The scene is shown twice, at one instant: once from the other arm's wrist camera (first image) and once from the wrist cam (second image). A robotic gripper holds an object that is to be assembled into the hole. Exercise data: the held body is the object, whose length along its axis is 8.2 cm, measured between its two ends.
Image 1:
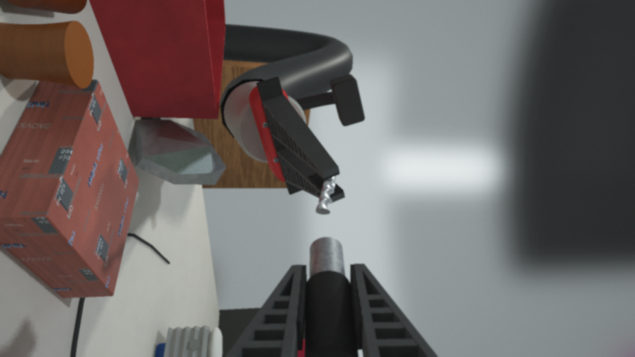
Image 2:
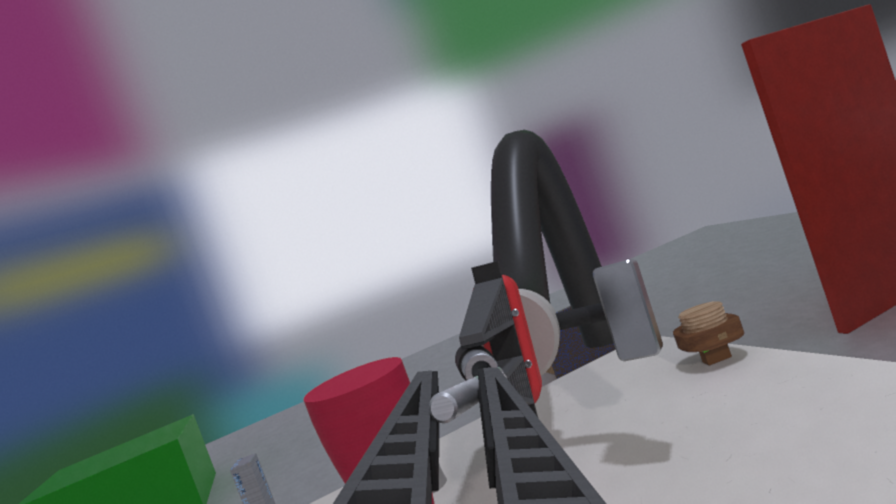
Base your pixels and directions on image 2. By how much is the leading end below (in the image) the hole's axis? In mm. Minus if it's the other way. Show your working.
Leading end at (500, 376), hole at (481, 371)
Gap along the axis ≈ 21.4 mm
Pushed straight in, it lands at (493, 369)
Its miss has a component of 1.3 px up in the image
Scale that way ≈ 2.38 px/mm
Offset = 1.3 / 2.38 = 0.5 mm
Answer: -0.5
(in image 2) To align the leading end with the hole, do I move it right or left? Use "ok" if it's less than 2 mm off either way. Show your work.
Leading end at (500, 376), hole at (481, 371)
Gap along the axis ≈ 21.4 mm
Pushed straight in, it lands at (493, 369)
Its miss has a component of 12.2 px right
Scale that way ≈ 2.32 px/mm
Offset = 12.2 / 2.32 = 5.3 mm
Answer: left
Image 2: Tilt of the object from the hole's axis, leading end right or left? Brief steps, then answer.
Leading end at (500, 376)
50 mm back along its center line: (471, 392)
If it were straight, that would be at (523, 397)
The difference has a component of 50.7 px left
At about 3.34 px/mm, that's 50.7 / 3.34 = 15.2 mm
Its back end leans asin(15.2 / 50) = 18° that way, so its leading end points right
Answer: right
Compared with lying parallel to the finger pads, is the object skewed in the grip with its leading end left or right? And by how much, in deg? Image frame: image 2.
right, 15°
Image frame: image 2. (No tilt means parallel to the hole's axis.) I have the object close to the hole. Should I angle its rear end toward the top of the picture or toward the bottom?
Bottom
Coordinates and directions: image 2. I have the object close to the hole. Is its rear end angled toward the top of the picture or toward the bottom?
Top
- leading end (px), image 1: (322, 211)
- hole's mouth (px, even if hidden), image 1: (326, 249)
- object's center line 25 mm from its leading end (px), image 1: (326, 196)
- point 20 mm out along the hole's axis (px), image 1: (324, 221)
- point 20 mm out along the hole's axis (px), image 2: (486, 377)
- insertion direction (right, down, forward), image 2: [-0.04, 0.11, 0.99]
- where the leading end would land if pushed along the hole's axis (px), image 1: (324, 240)
